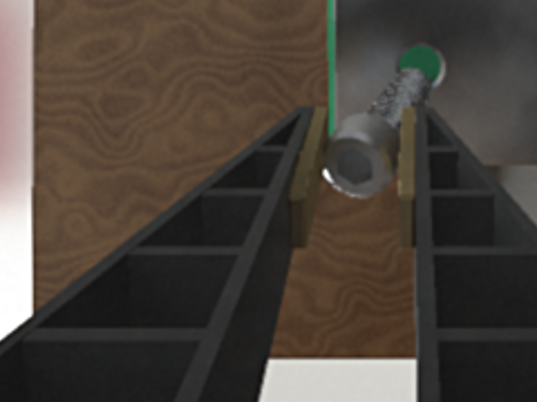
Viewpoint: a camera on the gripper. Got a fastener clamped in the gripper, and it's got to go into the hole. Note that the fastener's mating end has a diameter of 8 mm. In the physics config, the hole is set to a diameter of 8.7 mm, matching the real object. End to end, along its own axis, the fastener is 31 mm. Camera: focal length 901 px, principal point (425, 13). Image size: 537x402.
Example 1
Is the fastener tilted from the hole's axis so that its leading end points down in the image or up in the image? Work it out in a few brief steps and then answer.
Leading end at (413, 86)
30 mm back along its center line: (356, 164)
If it were straight, that would be at (413, 128)
The difference has a component of 39.9 px down in the image
At about 6.01 px/mm, that's 39.9 / 6.01 = 6.6 mm
Its back end leans asin(6.6 / 30) = 13° that way, so its leading end points up in the image
=> up
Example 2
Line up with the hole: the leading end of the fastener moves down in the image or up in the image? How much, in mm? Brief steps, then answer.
Leading end at (413, 86), hole at (420, 67)
Gap along the axis ≈ 12.1 mm
Pushed straight in, it lands at (413, 73)
Its miss has a component of 5.5 px down in the image
Scale that way ≈ 4.77 px/mm
Offset = 5.5 / 4.77 = 1.2 mm
=> up, 1.2 mm
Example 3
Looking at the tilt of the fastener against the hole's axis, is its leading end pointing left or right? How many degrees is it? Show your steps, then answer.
Leading end at (413, 86)
30 mm back along its center line: (356, 164)
If it were straight, that would be at (413, 128)
The difference has a component of 58.3 px left
At about 6.22 px/mm, that's 58.3 / 6.22 = 9.4 mm
Its back end leans asin(9.4 / 30) = 18° that way, so its leading end points right
=> right, 18°
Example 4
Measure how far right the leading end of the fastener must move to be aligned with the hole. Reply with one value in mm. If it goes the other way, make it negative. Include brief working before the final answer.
Leading end at (413, 86), hole at (420, 67)
Gap along the axis ≈ 12.1 mm
Pushed straight in, it lands at (413, 73)
Its miss has a component of 6.6 px left
Scale that way ≈ 4.87 px/mm
Offset = 6.6 / 4.87 = 1.4 mm
=> 1.4
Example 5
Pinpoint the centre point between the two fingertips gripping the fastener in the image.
(365, 128)
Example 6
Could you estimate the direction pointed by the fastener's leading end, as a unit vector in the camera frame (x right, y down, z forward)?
[0.30, -0.35, 0.89]
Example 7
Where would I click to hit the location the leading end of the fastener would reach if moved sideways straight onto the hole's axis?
(420, 80)
